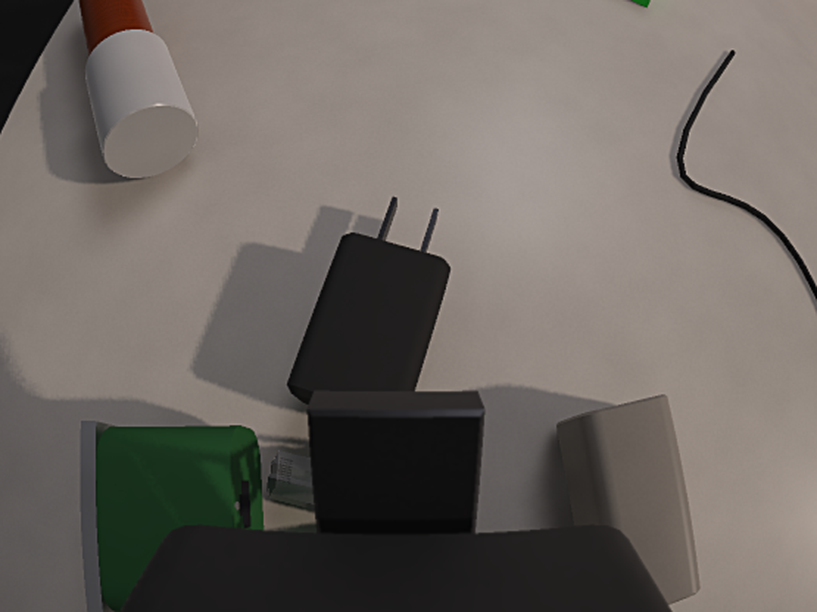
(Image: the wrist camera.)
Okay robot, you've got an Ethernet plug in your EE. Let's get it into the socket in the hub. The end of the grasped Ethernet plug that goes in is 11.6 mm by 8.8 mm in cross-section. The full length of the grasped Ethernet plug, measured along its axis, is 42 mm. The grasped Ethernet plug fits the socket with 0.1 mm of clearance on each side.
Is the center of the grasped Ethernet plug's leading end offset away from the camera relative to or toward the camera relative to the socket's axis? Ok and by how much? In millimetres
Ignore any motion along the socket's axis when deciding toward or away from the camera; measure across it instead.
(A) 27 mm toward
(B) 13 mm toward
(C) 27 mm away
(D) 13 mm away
D
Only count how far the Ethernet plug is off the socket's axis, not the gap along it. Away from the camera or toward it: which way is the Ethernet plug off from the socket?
away
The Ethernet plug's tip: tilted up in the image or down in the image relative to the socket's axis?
Up
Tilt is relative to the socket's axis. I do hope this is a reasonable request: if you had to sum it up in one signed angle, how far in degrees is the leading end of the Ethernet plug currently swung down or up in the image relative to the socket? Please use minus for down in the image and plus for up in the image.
+15°
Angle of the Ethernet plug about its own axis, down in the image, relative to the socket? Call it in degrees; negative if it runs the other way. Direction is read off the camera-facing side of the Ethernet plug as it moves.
31
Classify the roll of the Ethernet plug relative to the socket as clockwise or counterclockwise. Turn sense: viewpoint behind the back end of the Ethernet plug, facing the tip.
Counterclockwise
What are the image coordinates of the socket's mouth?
(246, 504)
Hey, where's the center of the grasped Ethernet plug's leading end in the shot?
(273, 474)
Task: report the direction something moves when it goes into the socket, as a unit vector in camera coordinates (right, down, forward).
[-1.00, 0.06, -0.02]
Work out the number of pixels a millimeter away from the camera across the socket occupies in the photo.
1.1
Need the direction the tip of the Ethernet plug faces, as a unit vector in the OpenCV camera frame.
[-0.98, -0.19, 0.07]
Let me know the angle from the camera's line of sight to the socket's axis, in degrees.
74
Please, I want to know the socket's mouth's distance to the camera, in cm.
13.2 cm
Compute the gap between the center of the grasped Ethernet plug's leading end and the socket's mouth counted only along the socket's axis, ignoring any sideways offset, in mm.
4
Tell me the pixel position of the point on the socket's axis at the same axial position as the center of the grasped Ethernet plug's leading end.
(262, 504)
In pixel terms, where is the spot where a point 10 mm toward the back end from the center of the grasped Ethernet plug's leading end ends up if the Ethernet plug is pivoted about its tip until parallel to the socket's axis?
(310, 473)
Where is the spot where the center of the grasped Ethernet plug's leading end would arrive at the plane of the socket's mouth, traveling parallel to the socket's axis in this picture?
(258, 474)
